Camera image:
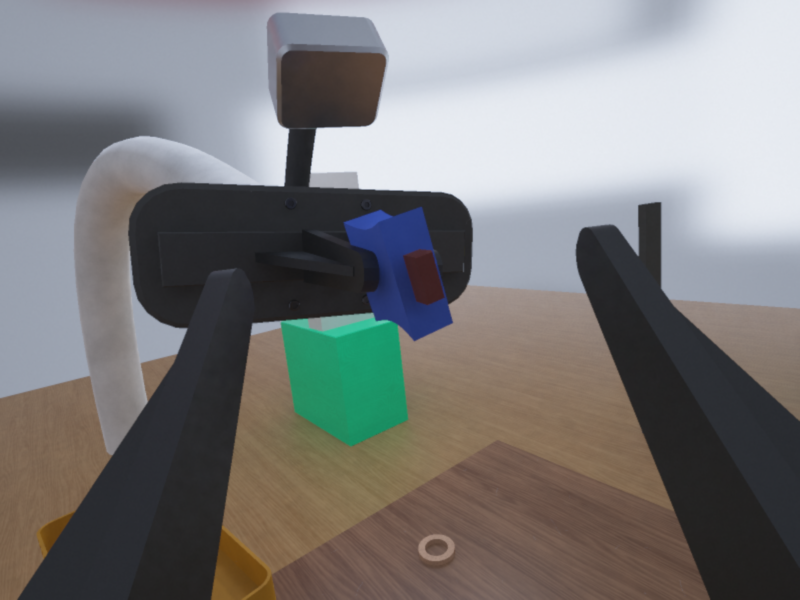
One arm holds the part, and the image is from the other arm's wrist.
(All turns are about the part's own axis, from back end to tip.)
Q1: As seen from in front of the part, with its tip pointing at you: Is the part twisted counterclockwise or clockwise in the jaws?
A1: Counterclockwise
